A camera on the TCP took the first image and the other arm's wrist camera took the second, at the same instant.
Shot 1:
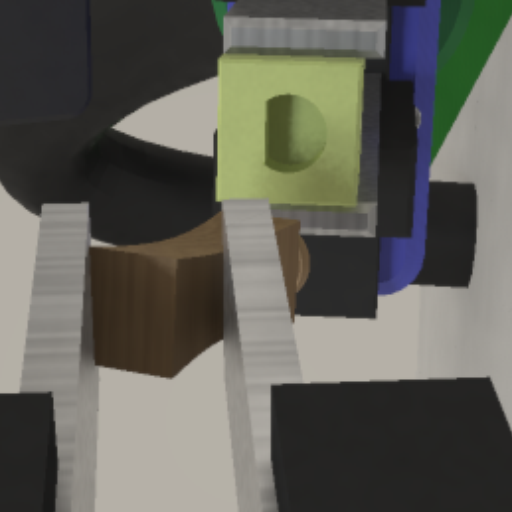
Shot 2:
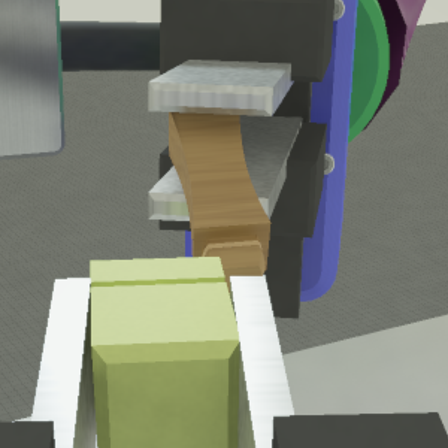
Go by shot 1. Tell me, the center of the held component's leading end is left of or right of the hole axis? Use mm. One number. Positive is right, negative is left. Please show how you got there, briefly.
Tip at [279, 258], hole at [288, 133]
Gap along the axis ≈ 10.8 mm
Pushed straight in, it lands at [286, 236]
Its miss has a component of 1.0 px left
Scale that way ≈ 8.95 px/mm
Offset = 1.0 / 8.95 = 0.1 mm
So: -0.1
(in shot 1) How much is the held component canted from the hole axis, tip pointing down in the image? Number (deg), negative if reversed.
4
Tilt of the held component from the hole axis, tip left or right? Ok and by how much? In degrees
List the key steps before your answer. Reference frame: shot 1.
Tip at [279, 258]
30 mm back along its center line: [142, 307]
If it were straight, that would be at [256, 337]
The difference has a component of 116.1 px left
At about 11.34 px/mm, that's 116.1 / 11.34 = 10.2 mm
Its tail end leans asin(10.2 / 30) = 20° that way, so its tip points right
So: 20 degrees right
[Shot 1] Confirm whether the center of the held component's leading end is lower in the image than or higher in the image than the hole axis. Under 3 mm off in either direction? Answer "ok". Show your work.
Tip at [279, 258], hole at [288, 133]
Gap along the axis ≈ 10.8 mm
Pushed straight in, it lands at [286, 236]
Its miss has a component of 102.9 px down in the image
Scale that way ≈ 8.93 px/mm
Offset = 102.9 / 8.93 = 11.5 mm
So: lower
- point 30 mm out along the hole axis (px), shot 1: [267, 182]
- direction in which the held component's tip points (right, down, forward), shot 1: [0.42, -0.24, 0.87]
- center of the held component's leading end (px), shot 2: [237, 277]
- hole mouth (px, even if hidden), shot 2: [156, 315]
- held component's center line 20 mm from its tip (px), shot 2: [215, 182]
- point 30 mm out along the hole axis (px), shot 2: [145, 226]
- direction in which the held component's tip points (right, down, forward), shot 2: [0.15, 0.78, -0.61]
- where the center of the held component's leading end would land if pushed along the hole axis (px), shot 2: [247, 312]
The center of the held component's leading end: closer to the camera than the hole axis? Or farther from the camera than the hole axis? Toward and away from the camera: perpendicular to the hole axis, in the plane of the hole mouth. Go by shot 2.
farther
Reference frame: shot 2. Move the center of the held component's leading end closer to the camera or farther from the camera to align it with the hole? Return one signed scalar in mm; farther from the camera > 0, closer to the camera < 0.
-2.2
